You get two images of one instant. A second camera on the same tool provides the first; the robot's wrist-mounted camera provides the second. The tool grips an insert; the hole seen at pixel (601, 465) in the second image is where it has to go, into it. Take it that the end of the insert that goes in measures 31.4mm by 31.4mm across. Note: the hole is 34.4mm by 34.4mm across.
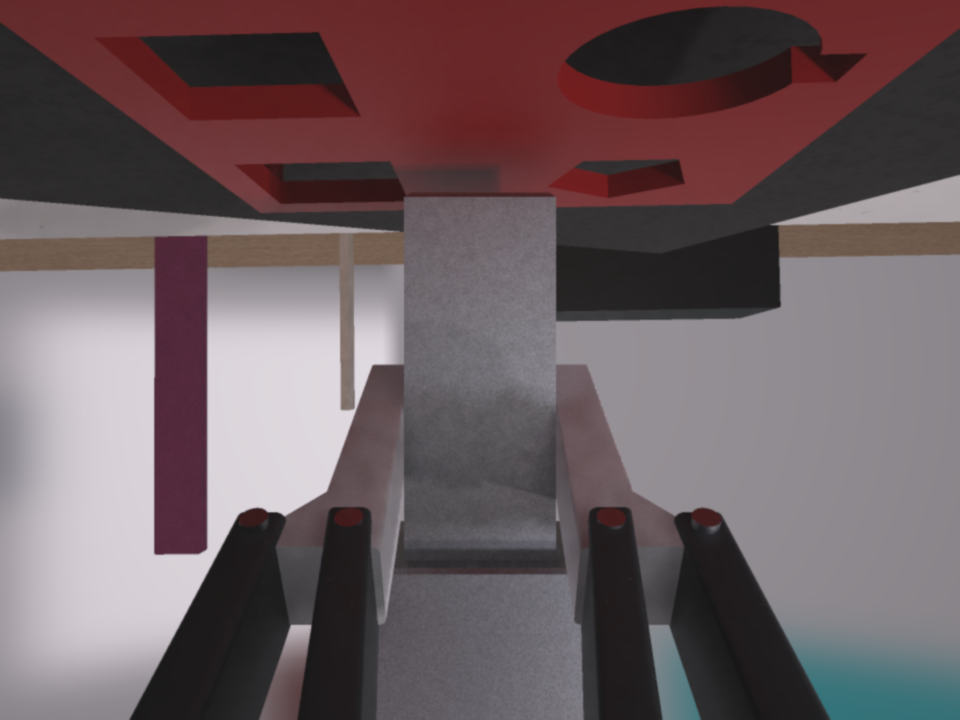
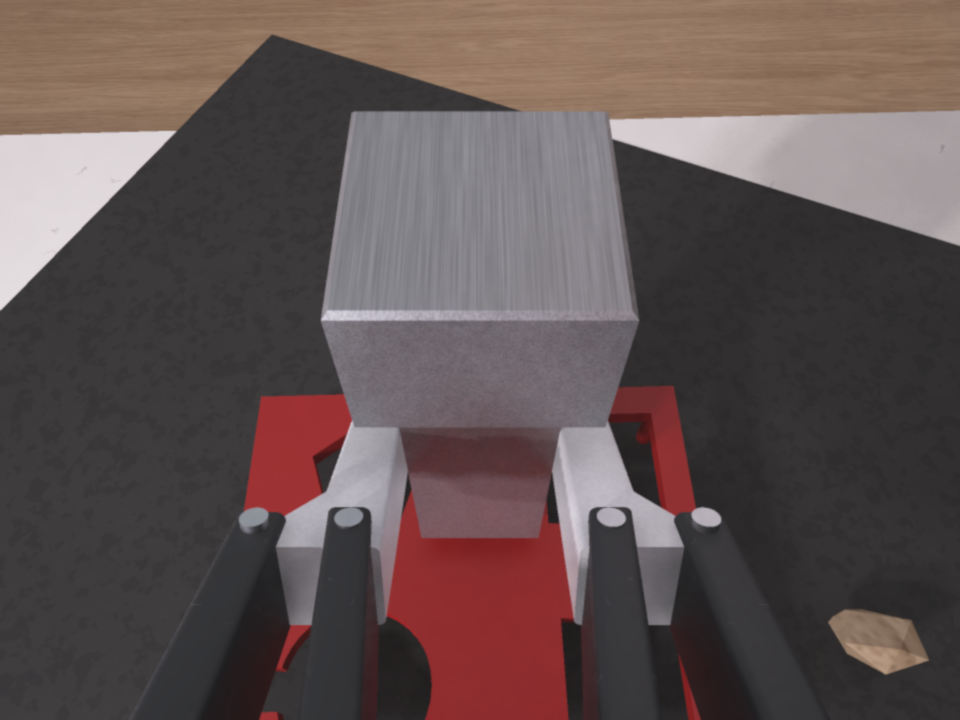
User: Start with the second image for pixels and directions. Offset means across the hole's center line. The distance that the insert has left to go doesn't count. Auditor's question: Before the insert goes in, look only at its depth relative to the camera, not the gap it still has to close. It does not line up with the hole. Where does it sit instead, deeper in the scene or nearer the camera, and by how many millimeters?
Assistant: Nearer the camera, 15.9 mm
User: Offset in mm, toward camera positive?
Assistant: 15.9 mm
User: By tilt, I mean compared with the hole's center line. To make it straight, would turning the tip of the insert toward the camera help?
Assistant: No
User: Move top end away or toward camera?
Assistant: toward
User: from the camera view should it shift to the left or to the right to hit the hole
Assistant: to the right
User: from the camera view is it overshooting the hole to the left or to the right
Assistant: to the left
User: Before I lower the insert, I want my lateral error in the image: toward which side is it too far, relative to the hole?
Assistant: The left.
